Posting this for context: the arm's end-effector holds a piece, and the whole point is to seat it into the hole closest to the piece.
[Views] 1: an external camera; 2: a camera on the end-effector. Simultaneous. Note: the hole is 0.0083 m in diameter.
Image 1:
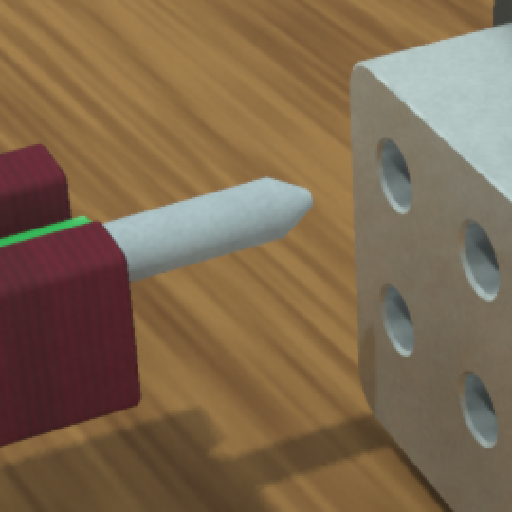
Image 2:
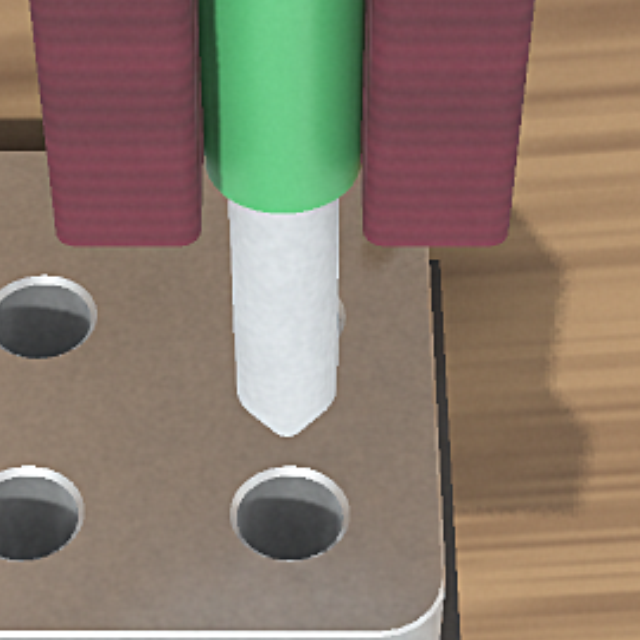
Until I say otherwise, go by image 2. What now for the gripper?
It's lined up and straight, so guide it straight in.
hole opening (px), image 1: (393, 175)
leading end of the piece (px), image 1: (308, 198)
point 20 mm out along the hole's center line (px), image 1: (236, 219)
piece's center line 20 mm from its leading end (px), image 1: (147, 244)
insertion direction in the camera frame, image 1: [0.92, -0.26, 0.29]
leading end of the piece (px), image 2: (287, 424)
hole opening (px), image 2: (289, 513)
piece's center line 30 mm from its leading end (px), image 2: (282, 115)
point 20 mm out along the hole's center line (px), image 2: (290, 339)
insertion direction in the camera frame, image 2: [0.00, 0.58, 0.82]
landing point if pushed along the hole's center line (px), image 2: (286, 516)
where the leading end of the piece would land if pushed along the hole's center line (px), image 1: (394, 174)
